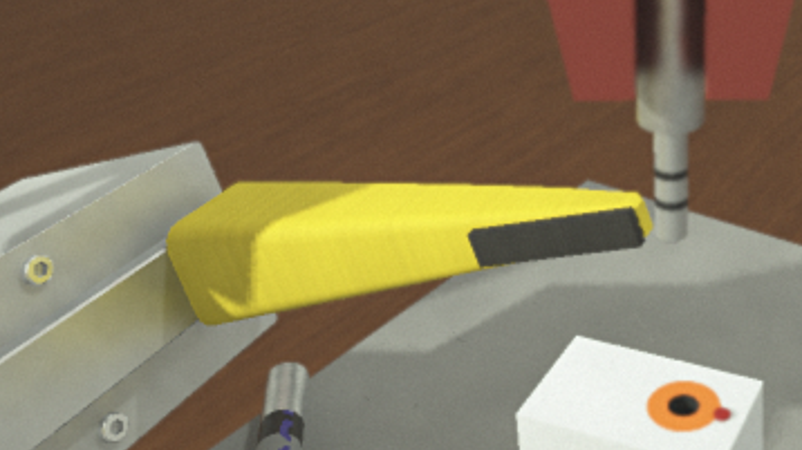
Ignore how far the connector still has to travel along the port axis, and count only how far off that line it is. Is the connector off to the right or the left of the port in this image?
The left

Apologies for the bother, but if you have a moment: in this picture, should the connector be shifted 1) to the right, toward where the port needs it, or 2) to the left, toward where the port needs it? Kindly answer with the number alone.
1
